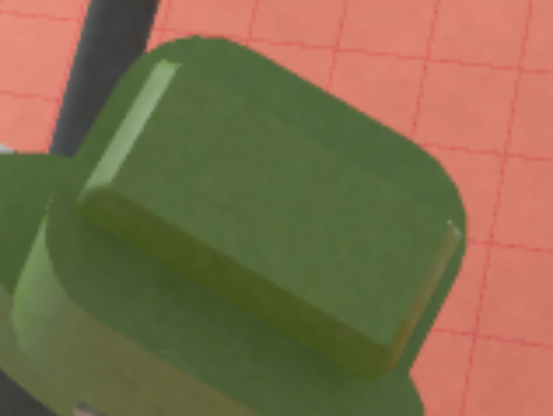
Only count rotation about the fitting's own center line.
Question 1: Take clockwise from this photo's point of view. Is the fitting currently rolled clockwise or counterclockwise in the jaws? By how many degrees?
clockwise, 16°

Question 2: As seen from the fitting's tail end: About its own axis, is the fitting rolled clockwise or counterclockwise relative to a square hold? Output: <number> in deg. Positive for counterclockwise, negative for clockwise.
16
